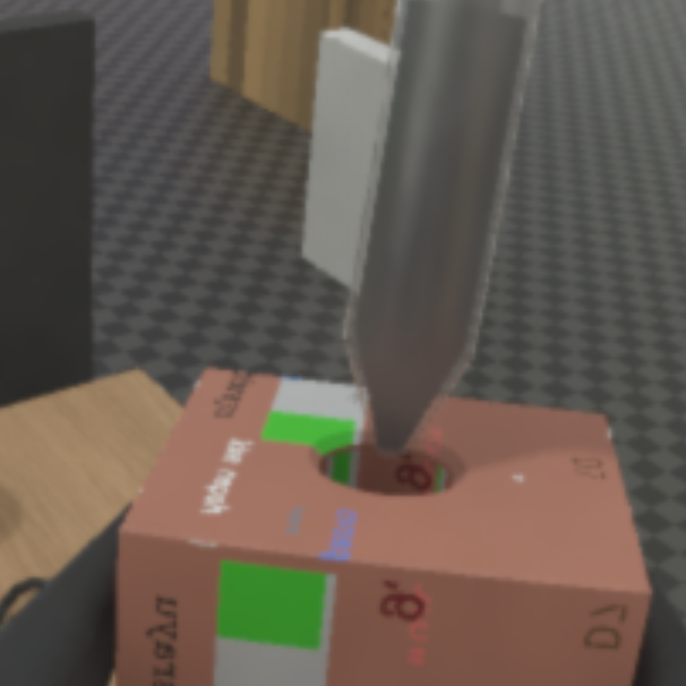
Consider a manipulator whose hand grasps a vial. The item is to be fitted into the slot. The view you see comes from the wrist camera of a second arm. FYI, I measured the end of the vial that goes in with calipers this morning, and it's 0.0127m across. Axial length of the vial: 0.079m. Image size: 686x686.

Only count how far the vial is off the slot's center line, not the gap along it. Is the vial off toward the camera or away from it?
away
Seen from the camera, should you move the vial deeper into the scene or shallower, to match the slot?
Shallower
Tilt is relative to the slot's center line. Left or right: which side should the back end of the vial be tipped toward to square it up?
Left
